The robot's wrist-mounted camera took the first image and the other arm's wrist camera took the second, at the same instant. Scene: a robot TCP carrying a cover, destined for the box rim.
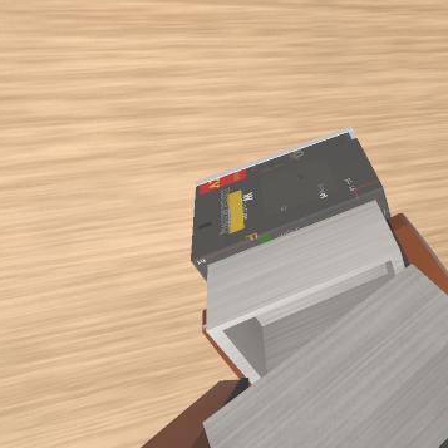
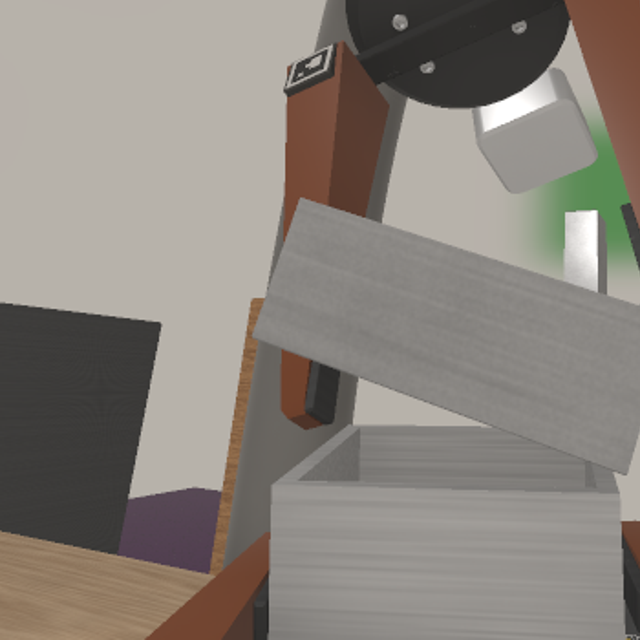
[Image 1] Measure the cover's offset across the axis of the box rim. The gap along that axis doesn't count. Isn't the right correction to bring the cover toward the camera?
Yes
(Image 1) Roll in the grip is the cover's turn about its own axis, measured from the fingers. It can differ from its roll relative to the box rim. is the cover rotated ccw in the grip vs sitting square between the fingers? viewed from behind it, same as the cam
yes
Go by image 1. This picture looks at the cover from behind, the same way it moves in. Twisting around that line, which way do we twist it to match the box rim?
Counterclockwise.
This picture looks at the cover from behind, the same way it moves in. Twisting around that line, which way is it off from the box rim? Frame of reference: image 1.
Clockwise.
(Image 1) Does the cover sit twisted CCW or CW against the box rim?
It sits twisted 2° CW.
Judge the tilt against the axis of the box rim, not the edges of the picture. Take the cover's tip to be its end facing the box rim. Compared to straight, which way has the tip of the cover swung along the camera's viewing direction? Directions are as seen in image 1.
Away from the camera
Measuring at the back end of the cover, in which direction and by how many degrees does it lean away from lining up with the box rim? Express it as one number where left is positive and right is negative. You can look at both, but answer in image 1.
-18°
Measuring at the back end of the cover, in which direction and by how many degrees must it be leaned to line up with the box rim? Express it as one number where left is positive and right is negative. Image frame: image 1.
+18°
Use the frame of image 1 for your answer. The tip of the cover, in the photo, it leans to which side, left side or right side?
left
